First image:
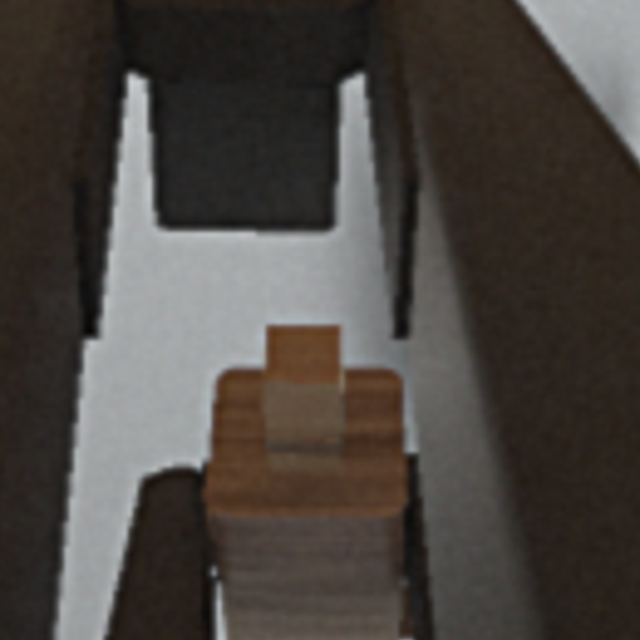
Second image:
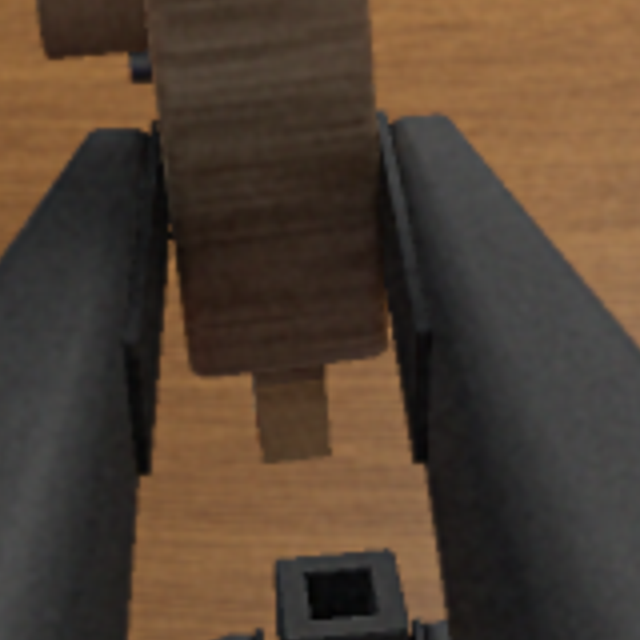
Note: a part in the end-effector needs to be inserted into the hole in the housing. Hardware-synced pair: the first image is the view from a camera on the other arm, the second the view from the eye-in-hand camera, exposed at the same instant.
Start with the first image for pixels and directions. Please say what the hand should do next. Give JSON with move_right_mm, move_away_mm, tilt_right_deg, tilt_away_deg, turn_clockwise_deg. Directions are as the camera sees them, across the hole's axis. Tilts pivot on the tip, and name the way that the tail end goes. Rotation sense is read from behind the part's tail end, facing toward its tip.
{"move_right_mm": -4.2, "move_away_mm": 0.2, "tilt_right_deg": -2, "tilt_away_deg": -2, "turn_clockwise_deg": 1}
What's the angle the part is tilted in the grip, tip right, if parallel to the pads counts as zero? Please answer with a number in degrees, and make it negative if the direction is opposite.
-3
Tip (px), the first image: (302, 353)
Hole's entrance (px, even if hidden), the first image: (247, 171)
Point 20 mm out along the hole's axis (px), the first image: (249, 338)
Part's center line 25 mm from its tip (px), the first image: (310, 501)
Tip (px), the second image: (293, 441)
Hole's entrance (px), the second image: (340, 593)
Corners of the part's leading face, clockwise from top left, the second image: (256, 425), (322, 416), (331, 457), (262, 465)
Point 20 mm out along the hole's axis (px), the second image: (339, 449)
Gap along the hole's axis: 22 mm
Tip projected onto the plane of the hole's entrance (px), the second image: (298, 598)
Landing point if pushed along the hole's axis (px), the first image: (307, 173)
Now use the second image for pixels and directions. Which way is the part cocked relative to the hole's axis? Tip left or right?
Right
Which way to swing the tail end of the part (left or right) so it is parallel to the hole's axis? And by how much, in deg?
3° right
